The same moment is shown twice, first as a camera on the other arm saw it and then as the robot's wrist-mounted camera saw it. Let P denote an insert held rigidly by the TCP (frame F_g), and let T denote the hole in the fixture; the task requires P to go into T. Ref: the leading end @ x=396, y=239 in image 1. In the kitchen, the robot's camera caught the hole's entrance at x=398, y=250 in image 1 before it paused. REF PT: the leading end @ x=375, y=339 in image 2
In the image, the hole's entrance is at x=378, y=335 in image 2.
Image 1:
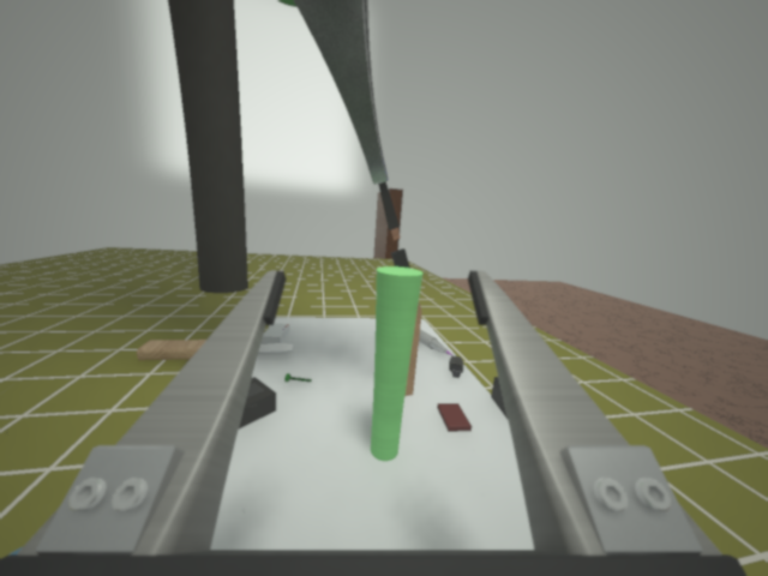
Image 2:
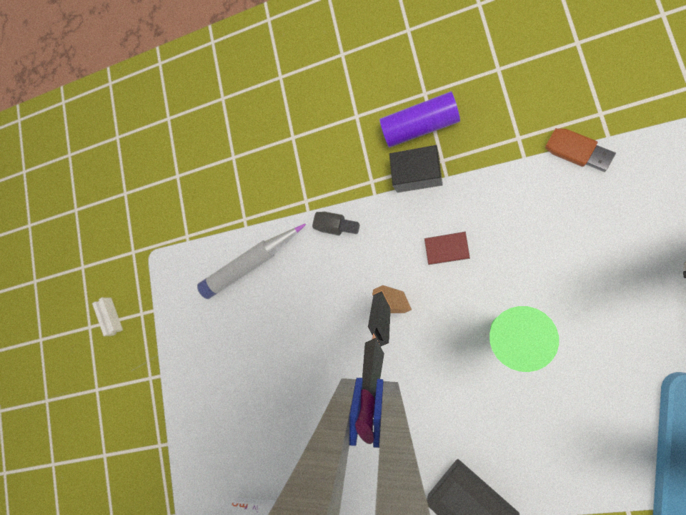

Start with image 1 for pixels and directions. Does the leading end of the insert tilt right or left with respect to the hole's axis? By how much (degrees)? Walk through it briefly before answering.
Leading end at x=396, y=239
30 mm back along its center line: x=386, y=197
If it were straight, that would be at x=386, y=197
The difference has a component of 0.0 px right
At about 1.47 px/mm, that's 0.0 / 1.47 = 0.0 mm
Its back end leans asin(0.0 / 30) = 0° that way
So: 0°
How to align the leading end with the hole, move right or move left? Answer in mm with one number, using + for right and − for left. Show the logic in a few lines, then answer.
Leading end at x=396, y=239, hole at x=398, y=250
Gap along the axis ≈ 8.3 mm
Pushed straight in, it lands at x=399, y=250
Its miss has a component of 2.0 px right
Scale that way ≈ 1.38 px/mm
Offset = 2.0 / 1.38 = 1.4 mm
So: -1.4
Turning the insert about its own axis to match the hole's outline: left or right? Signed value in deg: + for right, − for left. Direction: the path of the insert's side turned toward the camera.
-1
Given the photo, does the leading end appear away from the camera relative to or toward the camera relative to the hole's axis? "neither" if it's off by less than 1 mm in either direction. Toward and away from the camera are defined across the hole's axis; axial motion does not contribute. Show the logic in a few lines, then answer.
Image 1: leading end at x=396, y=239, hole at x=398, y=250
Image 2: leading end at x=375, y=339, hole at x=378, y=335
Let g be the gap along the axis, d the offset away from image 1's camera, and s the offset to the right in image 1
s ≈ 1.4 mm
In image 1 it looks 8.2 mm out along the axis: 0.97 g + 0.25 d = 8.2
In image 2 it looks -0.9 mm across the axis (right is positive): -0.99 d - 0.16 s = -0.9
Solving: g = 8.3 mm, d = 0.7 mm
So: neither
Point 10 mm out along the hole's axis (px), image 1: x=394, y=237
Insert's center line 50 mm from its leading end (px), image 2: x=367, y=407
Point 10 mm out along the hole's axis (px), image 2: x=377, y=344
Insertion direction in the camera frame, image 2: [0.11, -0.22, 0.97]
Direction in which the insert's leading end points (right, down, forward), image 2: [0.11, -0.22, 0.97]
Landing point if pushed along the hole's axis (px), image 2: x=376, y=331
